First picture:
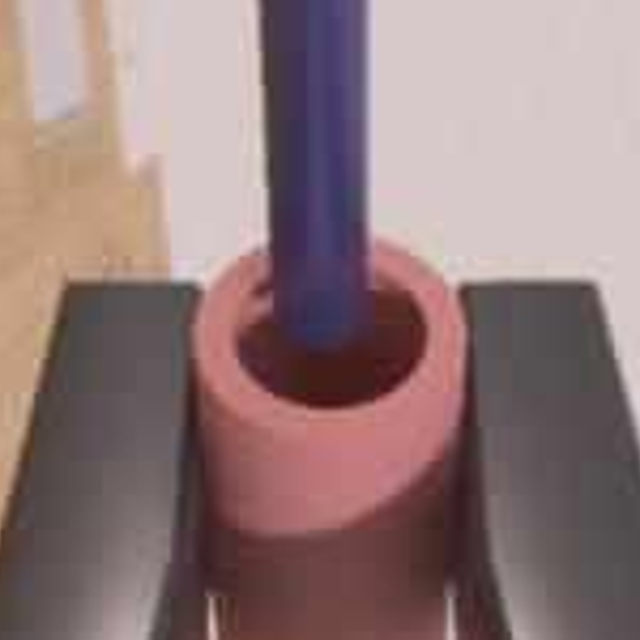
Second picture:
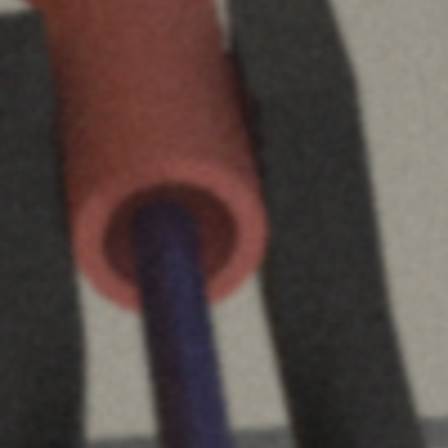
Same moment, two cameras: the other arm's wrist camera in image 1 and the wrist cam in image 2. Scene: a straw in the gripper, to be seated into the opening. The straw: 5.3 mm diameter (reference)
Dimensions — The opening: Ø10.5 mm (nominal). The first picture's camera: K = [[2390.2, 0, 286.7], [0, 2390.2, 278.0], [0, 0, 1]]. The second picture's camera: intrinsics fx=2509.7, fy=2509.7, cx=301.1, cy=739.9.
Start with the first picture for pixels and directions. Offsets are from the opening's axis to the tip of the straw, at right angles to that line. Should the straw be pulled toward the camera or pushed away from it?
pulled
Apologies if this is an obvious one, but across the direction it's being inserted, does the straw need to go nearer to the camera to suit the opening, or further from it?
nearer
